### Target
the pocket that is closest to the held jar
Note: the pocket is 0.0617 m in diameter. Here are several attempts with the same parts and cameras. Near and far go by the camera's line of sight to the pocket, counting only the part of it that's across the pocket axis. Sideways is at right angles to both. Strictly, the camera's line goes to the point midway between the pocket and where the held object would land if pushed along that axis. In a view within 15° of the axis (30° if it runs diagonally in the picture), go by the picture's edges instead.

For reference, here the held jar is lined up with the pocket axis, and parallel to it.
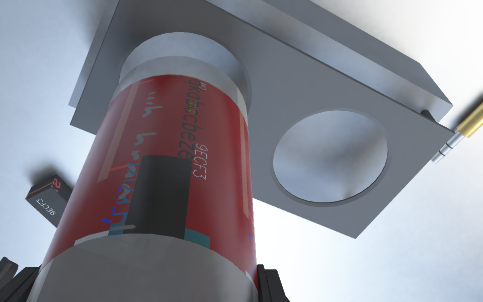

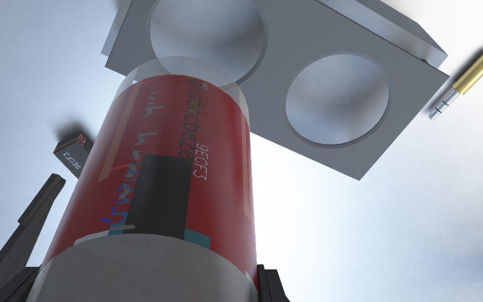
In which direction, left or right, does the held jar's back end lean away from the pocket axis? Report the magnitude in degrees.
0 deg
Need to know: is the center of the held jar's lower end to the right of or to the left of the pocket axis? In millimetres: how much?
left, 7.3 mm
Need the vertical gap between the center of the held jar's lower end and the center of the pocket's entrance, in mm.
61.7 mm

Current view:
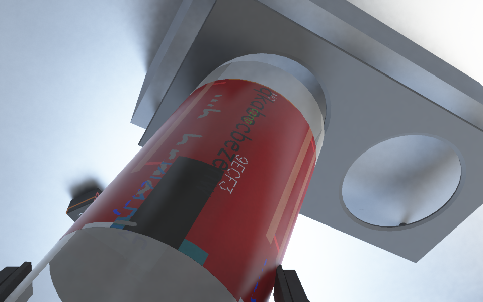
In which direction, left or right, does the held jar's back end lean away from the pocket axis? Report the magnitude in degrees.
left, 20 deg
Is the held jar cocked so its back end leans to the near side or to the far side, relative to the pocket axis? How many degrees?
near side, 2 deg
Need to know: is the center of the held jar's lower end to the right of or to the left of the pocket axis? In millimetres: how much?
left, 1.4 mm
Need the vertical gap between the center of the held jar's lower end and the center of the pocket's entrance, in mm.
10.8 mm

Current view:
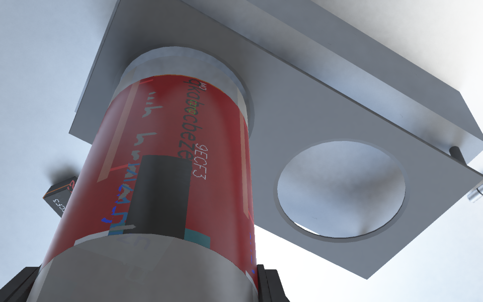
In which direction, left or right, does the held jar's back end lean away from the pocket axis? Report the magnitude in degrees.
right, 8 deg
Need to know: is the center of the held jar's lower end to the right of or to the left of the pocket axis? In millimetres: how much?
left, 0.1 mm
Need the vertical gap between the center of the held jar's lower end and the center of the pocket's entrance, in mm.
4.6 mm

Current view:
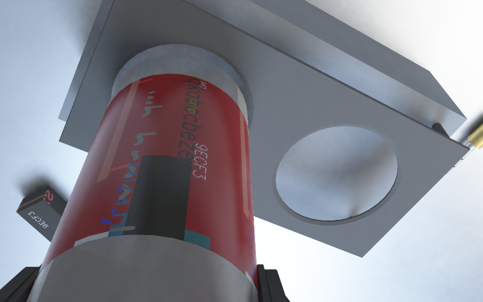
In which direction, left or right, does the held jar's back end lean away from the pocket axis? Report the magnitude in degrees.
0 deg
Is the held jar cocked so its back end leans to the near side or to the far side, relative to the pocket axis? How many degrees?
0 deg
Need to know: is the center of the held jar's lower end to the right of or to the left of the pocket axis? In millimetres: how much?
right, 0.2 mm
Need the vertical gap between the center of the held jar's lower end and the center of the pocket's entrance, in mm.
2.9 mm

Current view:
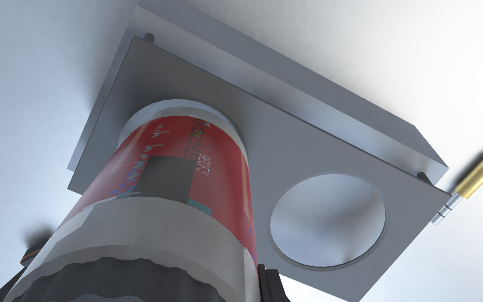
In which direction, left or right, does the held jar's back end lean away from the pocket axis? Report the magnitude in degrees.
left, 2 deg
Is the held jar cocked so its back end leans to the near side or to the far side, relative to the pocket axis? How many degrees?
near side, 10 deg
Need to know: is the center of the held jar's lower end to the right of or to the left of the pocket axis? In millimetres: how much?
right, 2.7 mm
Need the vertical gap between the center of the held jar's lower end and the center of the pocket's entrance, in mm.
7.8 mm

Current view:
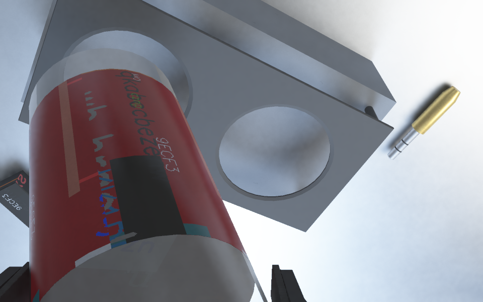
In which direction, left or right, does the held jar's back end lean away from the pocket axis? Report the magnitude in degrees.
right, 18 deg
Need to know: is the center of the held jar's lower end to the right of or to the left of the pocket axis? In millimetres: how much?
left, 5.4 mm
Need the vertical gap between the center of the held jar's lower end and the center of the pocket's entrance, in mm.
33.8 mm

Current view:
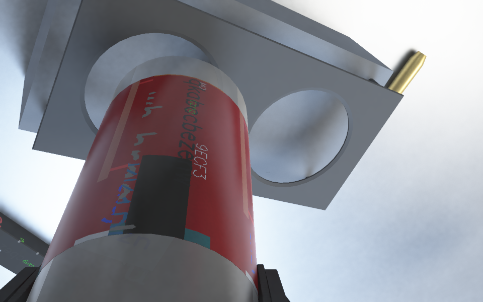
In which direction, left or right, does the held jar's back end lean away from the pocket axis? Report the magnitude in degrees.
left, 16 deg
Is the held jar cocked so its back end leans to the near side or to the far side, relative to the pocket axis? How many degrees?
near side, 4 deg
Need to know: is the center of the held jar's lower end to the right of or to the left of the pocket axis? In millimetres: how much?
right, 7.8 mm
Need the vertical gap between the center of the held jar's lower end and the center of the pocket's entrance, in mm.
16.0 mm
